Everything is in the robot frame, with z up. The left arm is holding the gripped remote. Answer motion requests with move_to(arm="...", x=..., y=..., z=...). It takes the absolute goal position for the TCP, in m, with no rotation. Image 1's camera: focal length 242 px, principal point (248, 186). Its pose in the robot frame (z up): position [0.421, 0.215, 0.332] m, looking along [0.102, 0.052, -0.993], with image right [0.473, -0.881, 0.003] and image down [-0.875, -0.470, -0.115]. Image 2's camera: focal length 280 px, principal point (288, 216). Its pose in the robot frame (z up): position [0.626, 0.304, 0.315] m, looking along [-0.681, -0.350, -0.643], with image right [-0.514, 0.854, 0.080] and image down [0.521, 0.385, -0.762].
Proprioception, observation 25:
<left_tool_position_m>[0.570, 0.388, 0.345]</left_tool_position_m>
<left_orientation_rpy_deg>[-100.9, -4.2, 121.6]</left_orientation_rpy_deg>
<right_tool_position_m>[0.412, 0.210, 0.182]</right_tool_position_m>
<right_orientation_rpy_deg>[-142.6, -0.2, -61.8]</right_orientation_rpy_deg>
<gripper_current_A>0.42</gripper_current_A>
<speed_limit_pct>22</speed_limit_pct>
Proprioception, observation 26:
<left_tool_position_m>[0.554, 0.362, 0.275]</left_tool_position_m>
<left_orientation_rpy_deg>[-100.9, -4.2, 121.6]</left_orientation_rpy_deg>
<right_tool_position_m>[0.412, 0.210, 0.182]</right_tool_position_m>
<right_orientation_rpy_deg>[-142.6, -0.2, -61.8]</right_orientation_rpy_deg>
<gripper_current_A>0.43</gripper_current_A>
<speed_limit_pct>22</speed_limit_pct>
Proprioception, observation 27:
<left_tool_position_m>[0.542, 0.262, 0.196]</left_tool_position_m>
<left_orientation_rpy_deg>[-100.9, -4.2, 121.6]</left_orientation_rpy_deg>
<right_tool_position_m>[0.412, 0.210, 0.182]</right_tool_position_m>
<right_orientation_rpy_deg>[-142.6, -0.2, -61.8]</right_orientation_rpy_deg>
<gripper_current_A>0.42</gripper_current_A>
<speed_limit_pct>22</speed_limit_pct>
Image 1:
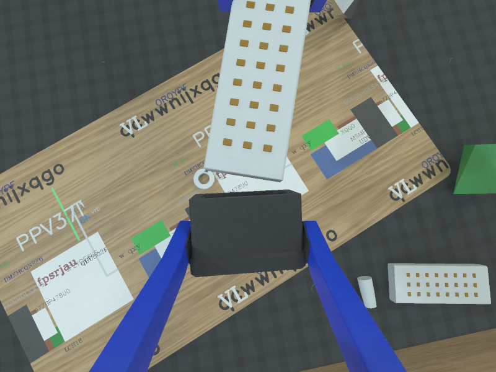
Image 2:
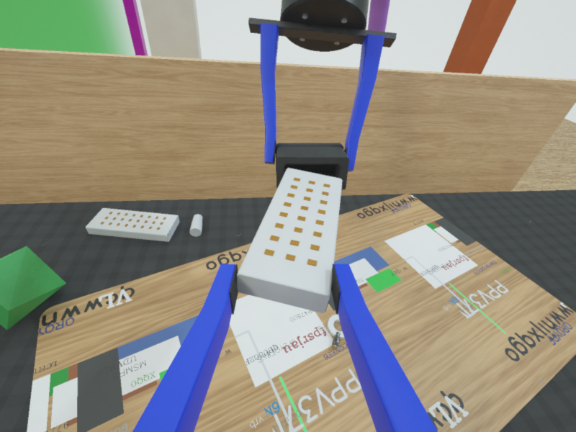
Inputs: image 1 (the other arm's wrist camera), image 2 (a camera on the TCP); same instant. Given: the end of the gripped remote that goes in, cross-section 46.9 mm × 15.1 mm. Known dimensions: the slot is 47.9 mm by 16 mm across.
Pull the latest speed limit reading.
22%
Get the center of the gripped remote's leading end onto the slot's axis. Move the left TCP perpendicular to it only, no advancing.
move_to(arm="left", x=0.542, y=0.262, z=0.198)
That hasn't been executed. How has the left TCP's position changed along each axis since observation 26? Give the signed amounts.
[-0.012, -0.100, -0.079]
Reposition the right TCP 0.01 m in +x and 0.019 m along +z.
move_to(arm="right", x=0.422, y=0.210, z=0.201)
